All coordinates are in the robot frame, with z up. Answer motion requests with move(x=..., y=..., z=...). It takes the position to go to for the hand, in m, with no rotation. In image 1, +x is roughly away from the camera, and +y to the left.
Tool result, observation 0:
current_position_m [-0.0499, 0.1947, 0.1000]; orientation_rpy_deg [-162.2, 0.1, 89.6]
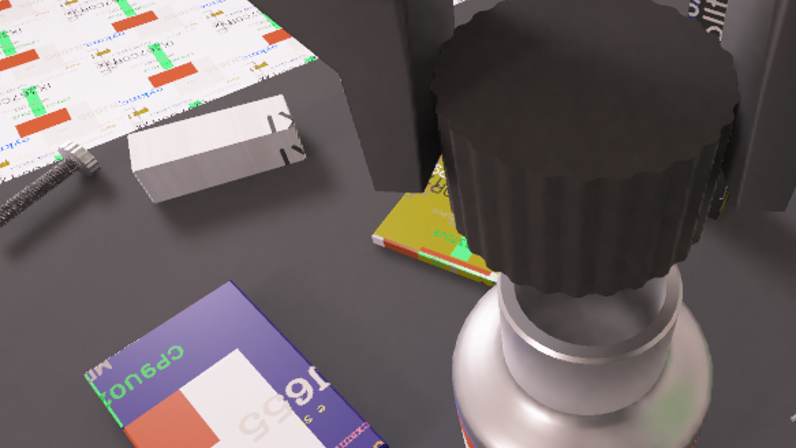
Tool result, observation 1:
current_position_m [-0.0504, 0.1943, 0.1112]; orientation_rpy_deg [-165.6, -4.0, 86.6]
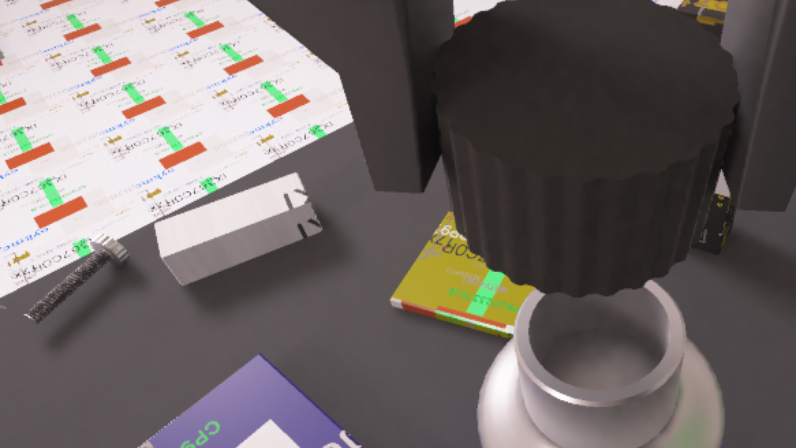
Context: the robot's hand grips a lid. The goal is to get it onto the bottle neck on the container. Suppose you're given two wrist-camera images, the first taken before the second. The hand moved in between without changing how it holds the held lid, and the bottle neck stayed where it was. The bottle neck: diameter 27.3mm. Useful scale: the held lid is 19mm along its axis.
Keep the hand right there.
move(x=-0.0504, y=0.1943, z=0.1112)
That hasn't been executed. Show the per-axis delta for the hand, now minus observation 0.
[-0.0005, -0.0004, 0.0112]
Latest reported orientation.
[-165.6, -4.0, 86.6]
